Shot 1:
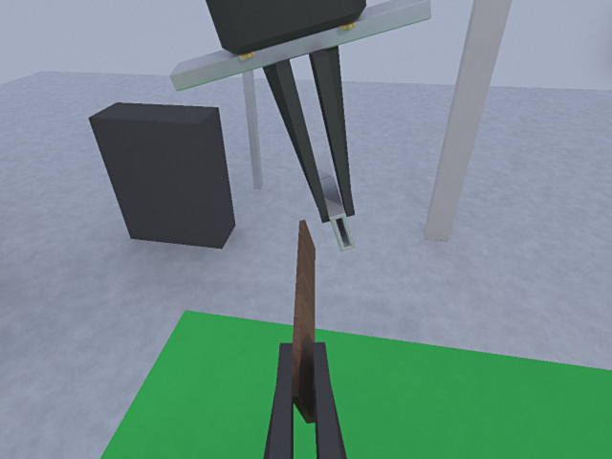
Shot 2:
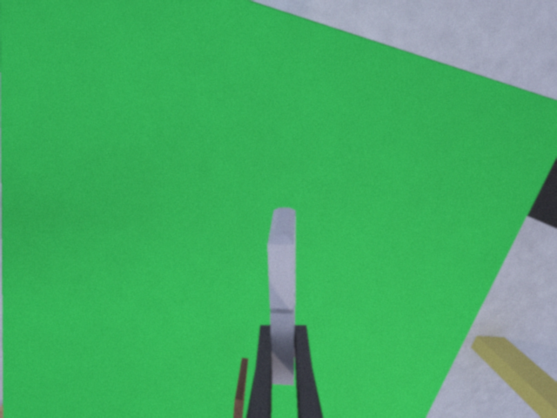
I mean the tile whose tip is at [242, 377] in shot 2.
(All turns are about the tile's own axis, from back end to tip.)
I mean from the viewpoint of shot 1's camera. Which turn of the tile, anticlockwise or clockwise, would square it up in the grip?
Clockwise
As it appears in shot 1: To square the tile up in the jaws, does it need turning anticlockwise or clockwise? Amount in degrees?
Clockwise, 15°
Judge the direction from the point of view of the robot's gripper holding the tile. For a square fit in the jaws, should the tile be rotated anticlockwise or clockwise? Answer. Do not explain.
Clockwise
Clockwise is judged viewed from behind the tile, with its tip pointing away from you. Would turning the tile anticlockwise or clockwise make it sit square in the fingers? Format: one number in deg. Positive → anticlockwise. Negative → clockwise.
-15
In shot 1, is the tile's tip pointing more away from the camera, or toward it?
Away
